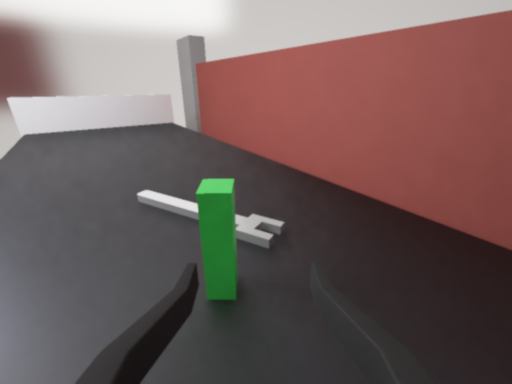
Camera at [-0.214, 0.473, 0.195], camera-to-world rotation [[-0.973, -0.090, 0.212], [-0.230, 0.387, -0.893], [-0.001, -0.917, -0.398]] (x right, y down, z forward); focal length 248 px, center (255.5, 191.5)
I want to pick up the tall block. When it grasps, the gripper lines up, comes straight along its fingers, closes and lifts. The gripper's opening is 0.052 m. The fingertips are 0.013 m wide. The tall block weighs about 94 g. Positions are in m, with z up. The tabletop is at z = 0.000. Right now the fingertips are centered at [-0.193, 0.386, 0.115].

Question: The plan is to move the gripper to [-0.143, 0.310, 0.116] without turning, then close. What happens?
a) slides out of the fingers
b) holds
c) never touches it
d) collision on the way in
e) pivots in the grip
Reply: c

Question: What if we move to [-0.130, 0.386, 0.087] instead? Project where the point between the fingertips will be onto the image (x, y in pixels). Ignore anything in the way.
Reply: [145, 295]

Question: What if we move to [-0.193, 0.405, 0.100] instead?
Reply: [243, 333]

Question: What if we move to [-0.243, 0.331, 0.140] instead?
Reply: [360, 189]

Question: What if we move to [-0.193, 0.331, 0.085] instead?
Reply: [273, 254]
